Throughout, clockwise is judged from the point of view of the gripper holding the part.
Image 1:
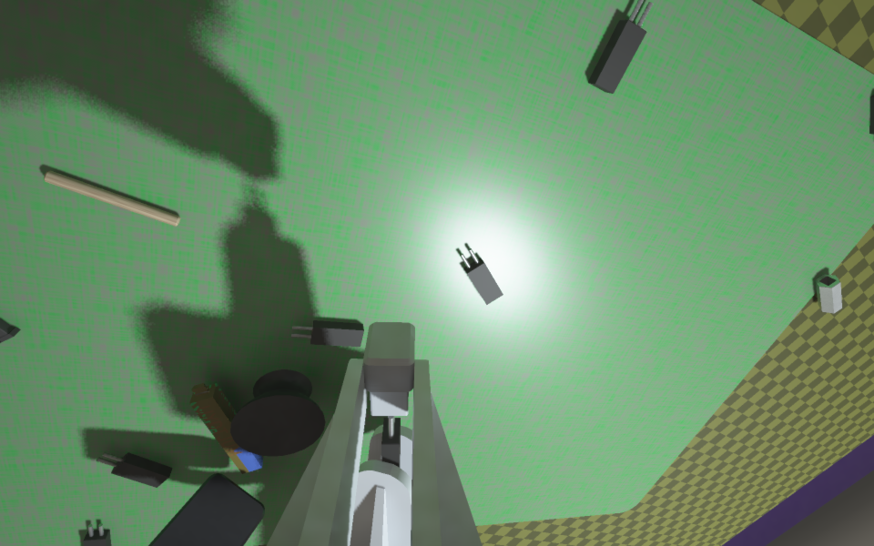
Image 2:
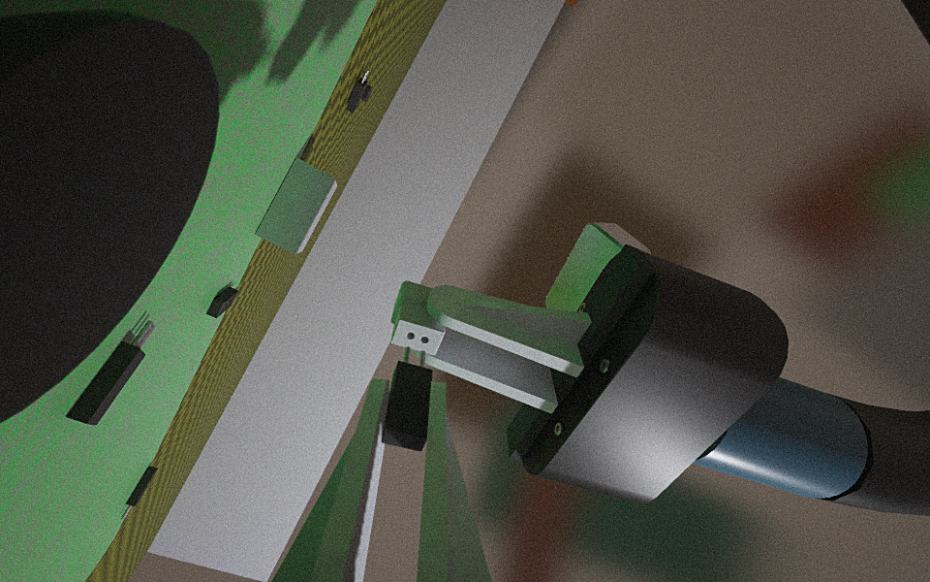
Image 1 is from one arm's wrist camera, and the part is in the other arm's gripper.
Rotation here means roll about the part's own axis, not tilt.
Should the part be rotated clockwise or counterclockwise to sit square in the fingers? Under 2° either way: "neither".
Counterclockwise
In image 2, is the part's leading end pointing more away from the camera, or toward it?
Away
